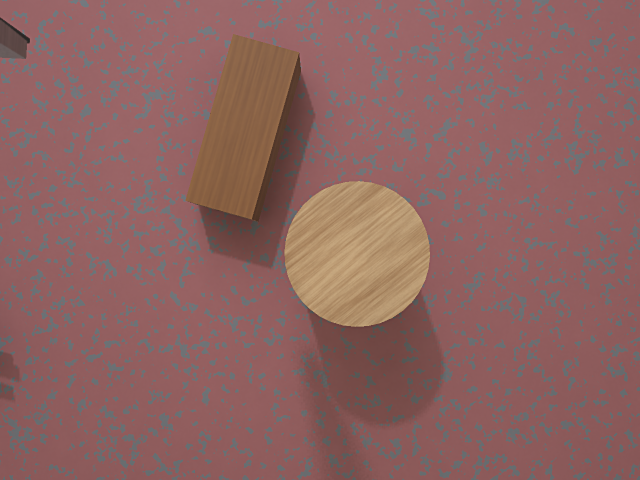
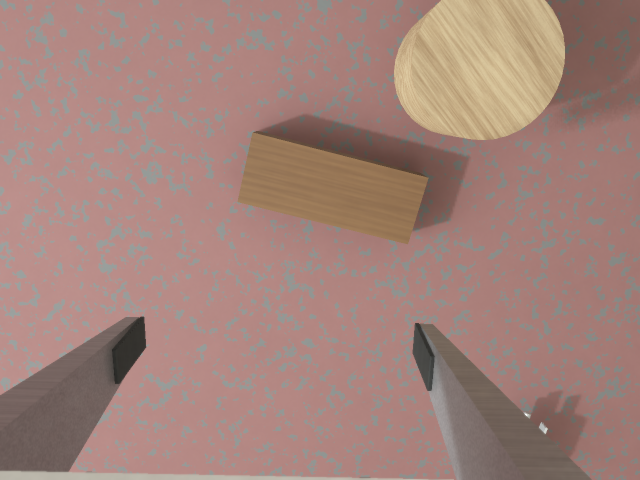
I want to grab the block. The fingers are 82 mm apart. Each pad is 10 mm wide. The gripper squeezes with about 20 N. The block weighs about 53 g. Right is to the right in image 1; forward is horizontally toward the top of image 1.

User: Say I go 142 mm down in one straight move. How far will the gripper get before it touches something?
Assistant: About 131 mm
